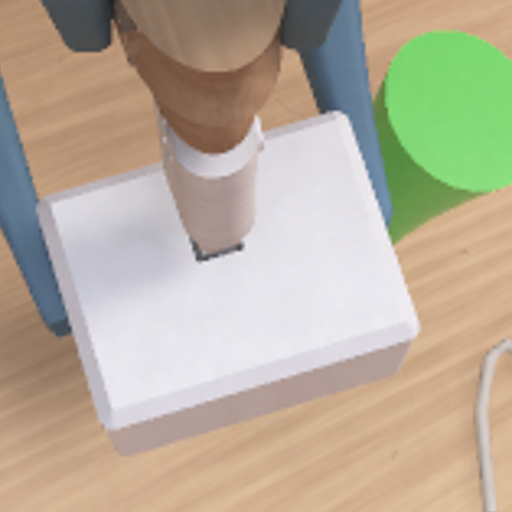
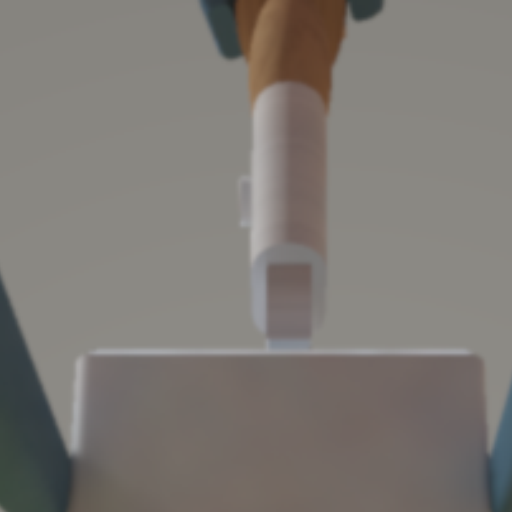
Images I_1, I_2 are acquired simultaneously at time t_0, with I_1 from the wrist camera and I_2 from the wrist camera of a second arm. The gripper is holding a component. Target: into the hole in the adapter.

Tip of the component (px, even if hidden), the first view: [210, 216]
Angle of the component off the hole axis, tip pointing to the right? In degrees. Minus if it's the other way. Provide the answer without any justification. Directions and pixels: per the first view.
0
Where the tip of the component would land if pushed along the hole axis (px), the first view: [211, 231]
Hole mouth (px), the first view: [208, 217]
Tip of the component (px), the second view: [288, 367]
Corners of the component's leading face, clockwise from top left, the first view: [181, 189], [217, 178], [240, 243], [203, 255]
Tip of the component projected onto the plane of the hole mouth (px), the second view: [288, 409]
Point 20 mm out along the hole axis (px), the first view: [204, 156]
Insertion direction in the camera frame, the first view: [0.00, 0.17, 0.99]
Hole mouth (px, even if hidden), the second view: [286, 399]
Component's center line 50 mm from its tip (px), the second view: [290, 19]
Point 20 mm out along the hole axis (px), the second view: [287, 247]
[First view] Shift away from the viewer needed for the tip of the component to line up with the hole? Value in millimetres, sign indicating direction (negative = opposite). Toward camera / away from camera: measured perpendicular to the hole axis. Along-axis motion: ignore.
+1.8
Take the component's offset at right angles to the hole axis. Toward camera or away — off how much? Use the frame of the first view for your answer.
1.8 mm toward the camera.
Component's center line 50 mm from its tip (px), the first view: [197, 16]
